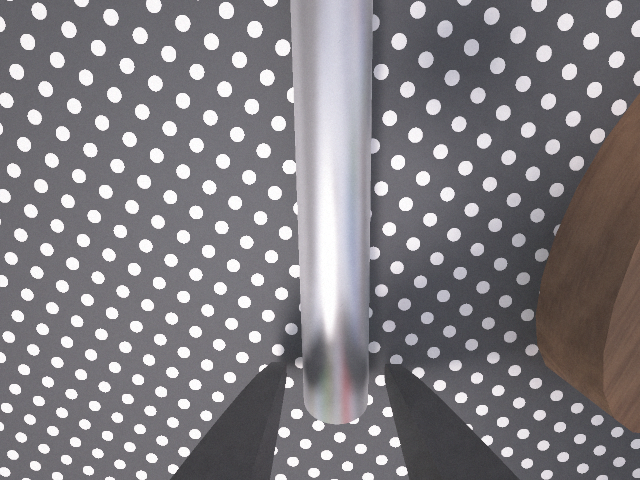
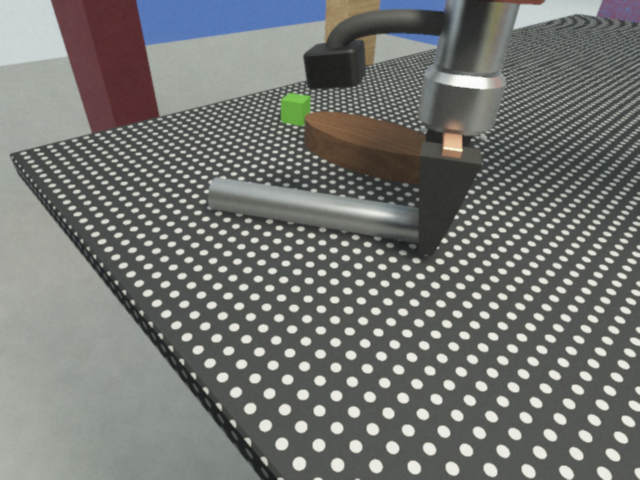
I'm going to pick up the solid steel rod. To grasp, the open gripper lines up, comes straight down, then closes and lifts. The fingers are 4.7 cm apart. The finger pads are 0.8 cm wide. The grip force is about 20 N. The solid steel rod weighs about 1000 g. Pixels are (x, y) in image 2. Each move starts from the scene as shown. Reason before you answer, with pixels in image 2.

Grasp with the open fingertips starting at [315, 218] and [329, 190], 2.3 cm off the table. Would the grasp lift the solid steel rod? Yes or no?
Way in: clear.
The fingers overlap it by 0.6 cm from their tips.
They meet a corner or a slope.
That's too steep for friction to hold.
Answer: No

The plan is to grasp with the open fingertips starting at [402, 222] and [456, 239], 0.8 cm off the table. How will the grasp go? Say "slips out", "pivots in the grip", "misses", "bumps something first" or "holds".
Way in: a finger hits the solid steel rod at [404, 206].
Answer: bumps something first

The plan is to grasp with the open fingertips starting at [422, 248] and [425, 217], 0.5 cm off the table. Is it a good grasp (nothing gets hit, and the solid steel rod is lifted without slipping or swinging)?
Way in: clear.
The fingers overlap it by 2.4 cm from their tips.
Width at the pads: 2.9 cm
Once gripped, the pads press on it head-on.
Weight: about 1000 g
Center of mass: [322, 210], 8.9 cm horizontally from the middle of where it's gripped
That's more twist than the pads can resist.
Answer: No.

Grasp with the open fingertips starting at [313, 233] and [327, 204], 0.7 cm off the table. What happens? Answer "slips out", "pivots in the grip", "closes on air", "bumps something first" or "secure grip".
Way in: clear.
The fingers overlap it by 2.2 cm from their tips.
Width at the pads: 2.9 cm
Once gripped, the pads press on it head-on.
Weight: about 1000 g
Center of mass: [322, 210], 0.1 cm horizontally from the middle of where it's gripped
The pads can hold that.
Answer: secure grip
